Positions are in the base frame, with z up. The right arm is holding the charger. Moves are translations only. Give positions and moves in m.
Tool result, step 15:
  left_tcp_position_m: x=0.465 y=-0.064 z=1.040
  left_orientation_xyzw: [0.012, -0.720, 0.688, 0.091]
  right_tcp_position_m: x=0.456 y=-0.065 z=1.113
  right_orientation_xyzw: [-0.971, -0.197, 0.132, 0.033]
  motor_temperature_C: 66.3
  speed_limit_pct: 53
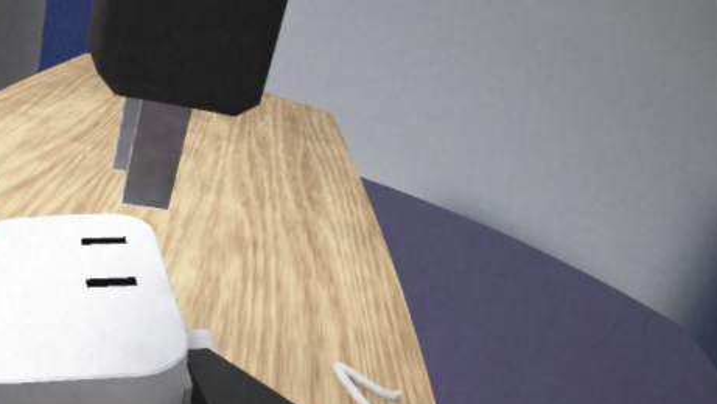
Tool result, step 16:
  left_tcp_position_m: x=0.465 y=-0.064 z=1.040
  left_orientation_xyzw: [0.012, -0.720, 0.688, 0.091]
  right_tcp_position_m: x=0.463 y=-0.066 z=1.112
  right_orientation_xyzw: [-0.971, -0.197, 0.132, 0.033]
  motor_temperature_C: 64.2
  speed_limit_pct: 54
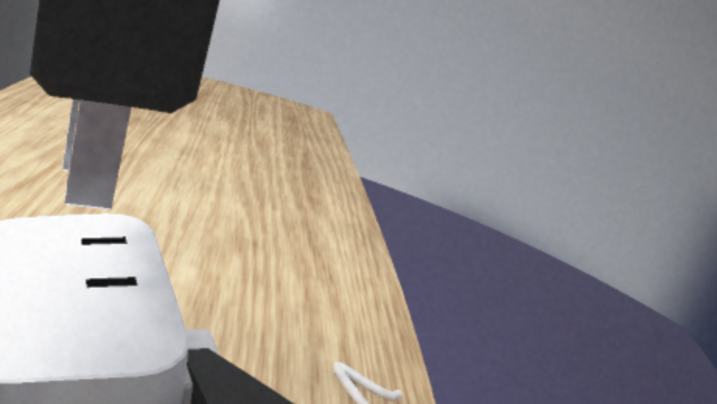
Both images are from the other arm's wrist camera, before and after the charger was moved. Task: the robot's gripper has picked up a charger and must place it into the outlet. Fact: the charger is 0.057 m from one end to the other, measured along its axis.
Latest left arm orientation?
[0.012, -0.720, 0.688, 0.091]
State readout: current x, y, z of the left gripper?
x=0.465 y=-0.064 z=1.040
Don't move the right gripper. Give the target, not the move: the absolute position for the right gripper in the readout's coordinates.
x=0.463 y=-0.066 z=1.112
